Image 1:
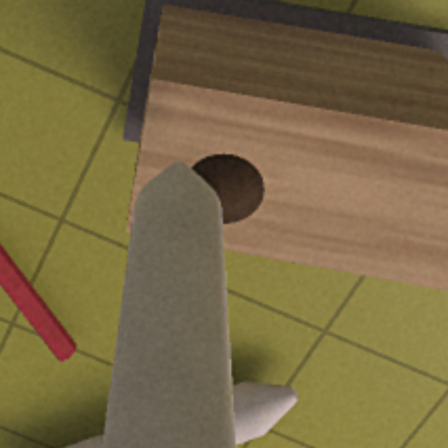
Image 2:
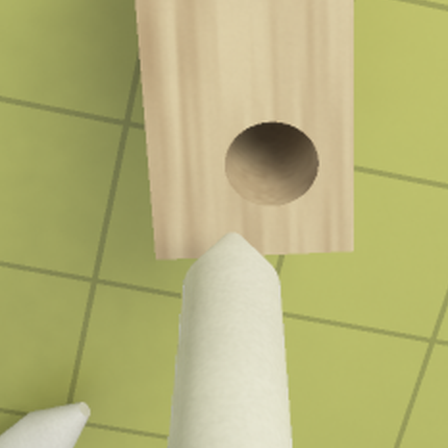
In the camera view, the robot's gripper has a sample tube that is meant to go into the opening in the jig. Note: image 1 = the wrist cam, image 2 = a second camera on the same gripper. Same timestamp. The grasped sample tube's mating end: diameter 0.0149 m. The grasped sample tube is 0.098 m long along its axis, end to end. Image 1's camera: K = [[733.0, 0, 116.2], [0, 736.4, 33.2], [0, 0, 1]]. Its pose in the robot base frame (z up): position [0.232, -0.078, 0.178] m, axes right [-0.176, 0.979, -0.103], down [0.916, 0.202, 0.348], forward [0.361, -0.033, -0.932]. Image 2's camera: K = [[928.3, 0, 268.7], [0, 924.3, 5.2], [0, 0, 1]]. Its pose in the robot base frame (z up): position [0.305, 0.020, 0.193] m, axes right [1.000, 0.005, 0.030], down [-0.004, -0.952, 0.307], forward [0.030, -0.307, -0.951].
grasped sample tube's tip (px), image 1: (179, 169)
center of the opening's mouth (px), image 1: (223, 189)
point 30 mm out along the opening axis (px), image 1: (229, 290)
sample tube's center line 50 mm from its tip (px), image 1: (171, 381)
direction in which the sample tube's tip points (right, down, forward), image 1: [0.10, -0.35, 0.93]
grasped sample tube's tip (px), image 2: (232, 242)
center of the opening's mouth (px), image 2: (271, 164)
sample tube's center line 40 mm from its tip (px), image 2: (230, 415)
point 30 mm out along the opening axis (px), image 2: (278, 264)
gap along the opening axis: 7.7 mm
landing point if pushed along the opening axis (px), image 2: (232, 217)
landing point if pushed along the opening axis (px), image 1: (180, 149)
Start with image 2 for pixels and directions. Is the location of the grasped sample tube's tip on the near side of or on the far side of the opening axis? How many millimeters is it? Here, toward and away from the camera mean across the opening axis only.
far side, 10.2 mm
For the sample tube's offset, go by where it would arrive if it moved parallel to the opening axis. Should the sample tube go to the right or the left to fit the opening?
It should go to the right.
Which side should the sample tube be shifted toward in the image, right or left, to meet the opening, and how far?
Right, 7.0 mm
